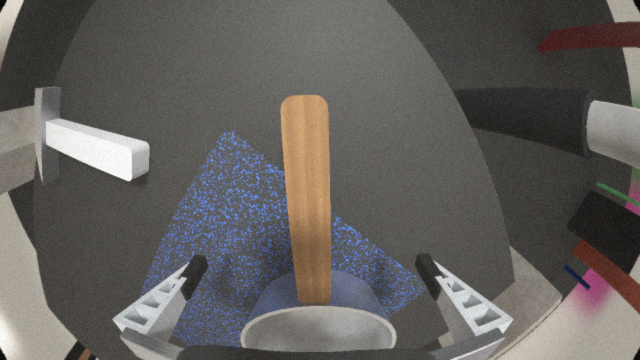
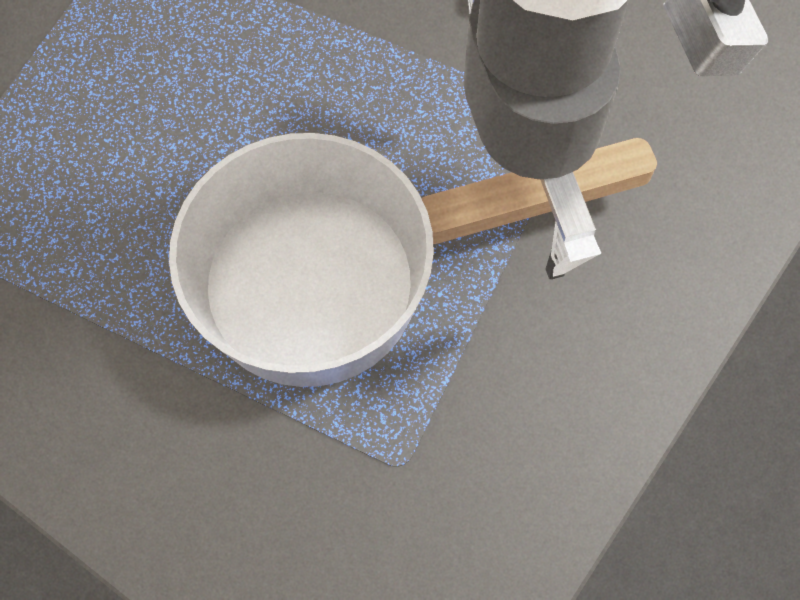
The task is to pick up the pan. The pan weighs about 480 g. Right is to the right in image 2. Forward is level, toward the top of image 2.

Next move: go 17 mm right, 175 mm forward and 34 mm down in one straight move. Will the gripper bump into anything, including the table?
No
